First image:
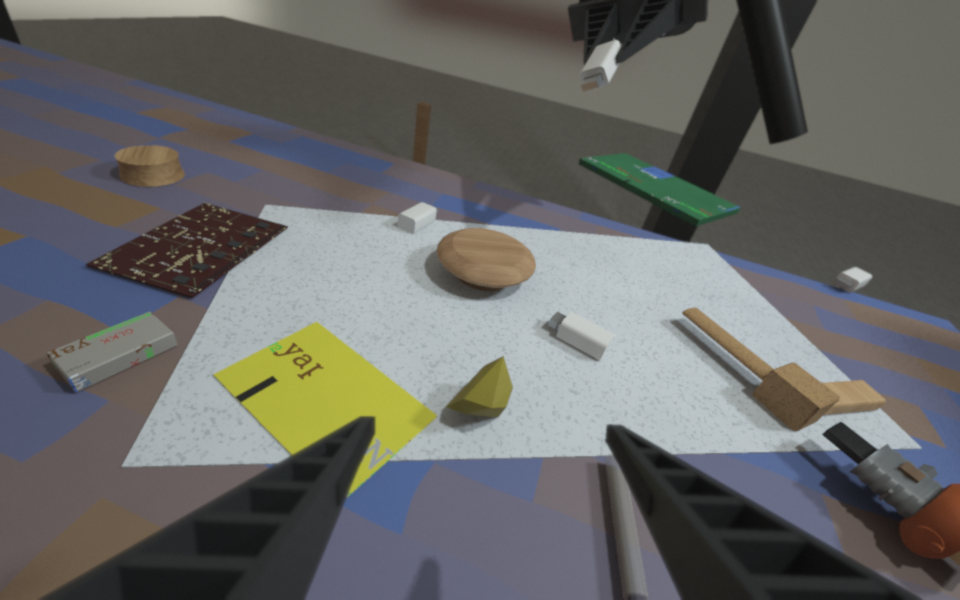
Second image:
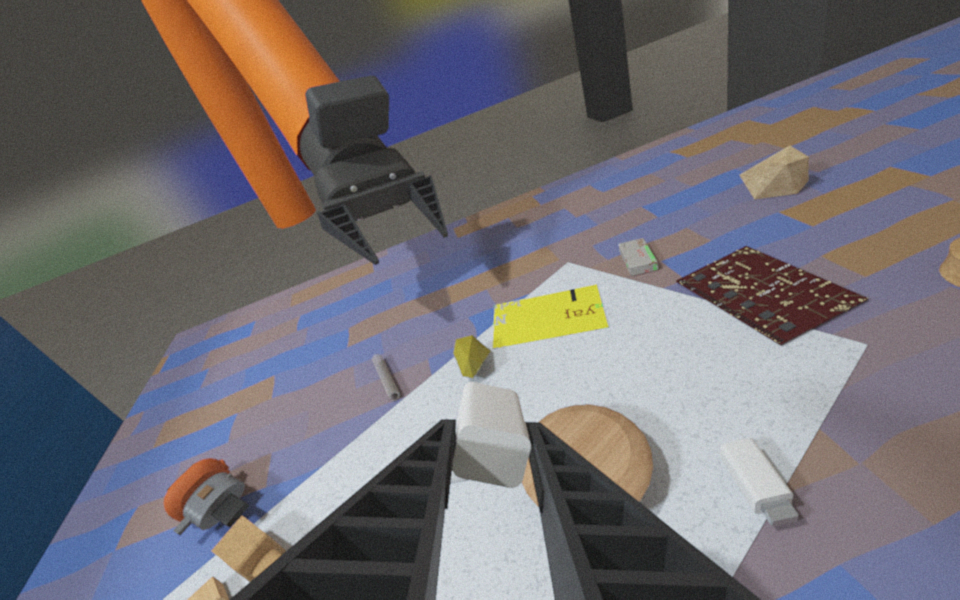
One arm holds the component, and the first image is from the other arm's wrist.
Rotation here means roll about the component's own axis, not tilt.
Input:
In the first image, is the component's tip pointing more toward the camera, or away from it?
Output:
toward

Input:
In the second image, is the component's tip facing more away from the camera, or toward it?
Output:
away

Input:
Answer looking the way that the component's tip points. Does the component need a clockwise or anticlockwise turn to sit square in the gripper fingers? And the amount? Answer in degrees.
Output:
10° anticlockwise

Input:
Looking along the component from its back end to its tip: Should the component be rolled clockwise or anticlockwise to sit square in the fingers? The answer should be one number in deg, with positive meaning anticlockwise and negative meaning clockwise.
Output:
10

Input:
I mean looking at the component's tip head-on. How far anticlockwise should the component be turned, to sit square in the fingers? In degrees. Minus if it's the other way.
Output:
-10

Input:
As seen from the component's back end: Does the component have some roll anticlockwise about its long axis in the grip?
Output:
no
